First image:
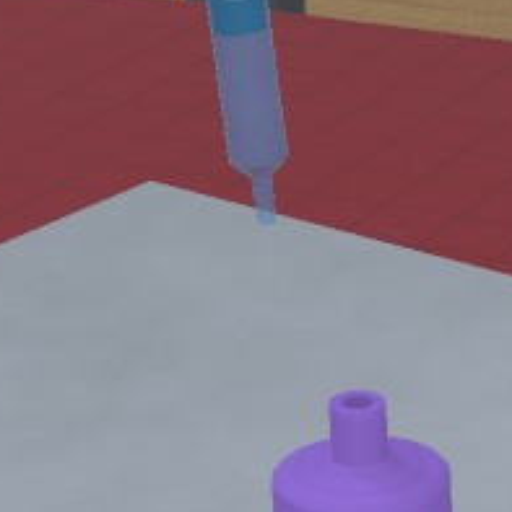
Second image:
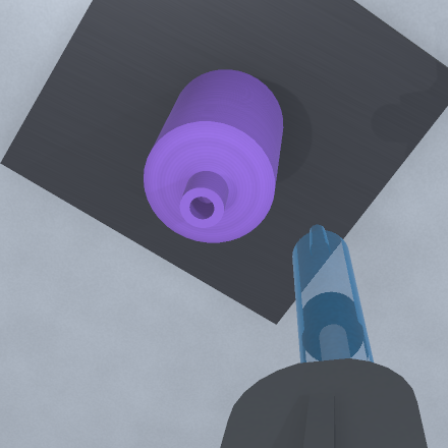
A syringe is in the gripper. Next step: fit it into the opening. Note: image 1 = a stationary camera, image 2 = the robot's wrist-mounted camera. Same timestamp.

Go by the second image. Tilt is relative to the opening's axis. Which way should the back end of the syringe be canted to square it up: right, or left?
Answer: It should be canted left.

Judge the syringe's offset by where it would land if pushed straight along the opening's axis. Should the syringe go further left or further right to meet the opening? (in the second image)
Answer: left

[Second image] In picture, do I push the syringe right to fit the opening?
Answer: No

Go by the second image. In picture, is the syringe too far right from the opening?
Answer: Yes

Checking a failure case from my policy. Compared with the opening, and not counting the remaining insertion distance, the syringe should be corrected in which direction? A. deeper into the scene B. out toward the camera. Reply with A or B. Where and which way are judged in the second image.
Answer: A

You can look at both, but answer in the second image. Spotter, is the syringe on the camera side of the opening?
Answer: Yes

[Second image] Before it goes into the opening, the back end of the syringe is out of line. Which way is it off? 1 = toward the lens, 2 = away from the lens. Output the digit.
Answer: 1

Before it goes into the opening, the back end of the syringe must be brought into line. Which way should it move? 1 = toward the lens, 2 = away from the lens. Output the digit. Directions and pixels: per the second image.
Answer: 2
